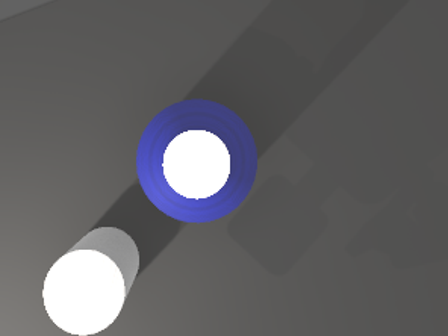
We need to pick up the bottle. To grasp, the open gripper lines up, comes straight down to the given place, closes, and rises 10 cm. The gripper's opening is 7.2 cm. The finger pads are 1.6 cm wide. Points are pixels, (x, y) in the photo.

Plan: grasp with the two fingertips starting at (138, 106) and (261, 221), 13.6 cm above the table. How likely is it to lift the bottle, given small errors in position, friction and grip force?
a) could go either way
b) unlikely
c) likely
c
